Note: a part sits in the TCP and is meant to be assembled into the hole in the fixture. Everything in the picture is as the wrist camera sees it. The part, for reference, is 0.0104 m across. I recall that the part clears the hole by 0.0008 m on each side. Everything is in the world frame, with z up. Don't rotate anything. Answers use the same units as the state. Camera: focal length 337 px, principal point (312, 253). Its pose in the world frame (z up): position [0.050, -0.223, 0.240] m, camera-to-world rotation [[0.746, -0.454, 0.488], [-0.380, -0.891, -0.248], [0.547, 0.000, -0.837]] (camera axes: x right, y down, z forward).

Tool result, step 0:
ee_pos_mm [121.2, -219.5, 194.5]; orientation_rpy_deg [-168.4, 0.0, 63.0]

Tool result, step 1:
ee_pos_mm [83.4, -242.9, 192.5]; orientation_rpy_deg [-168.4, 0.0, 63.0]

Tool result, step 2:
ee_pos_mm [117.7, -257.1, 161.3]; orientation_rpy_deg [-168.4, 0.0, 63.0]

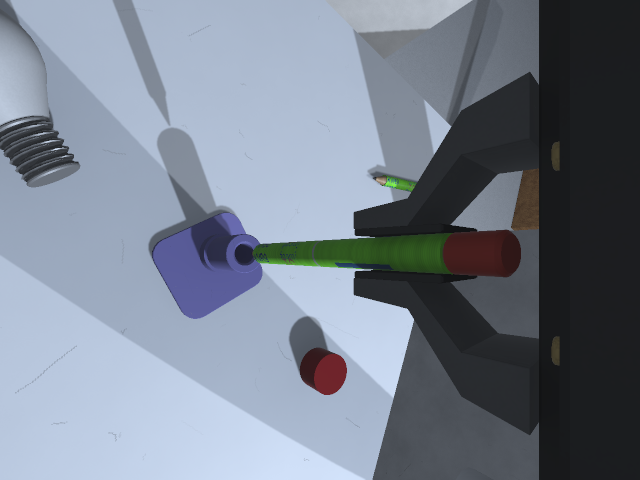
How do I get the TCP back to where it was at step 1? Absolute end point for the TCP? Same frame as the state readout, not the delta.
[83.4, -242.9, 192.5]
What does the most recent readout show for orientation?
[-168.4, 0.0, 63.0]
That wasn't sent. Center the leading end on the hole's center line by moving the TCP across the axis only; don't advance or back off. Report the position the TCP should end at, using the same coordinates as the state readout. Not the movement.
[117.1, -256.7, 161.3]
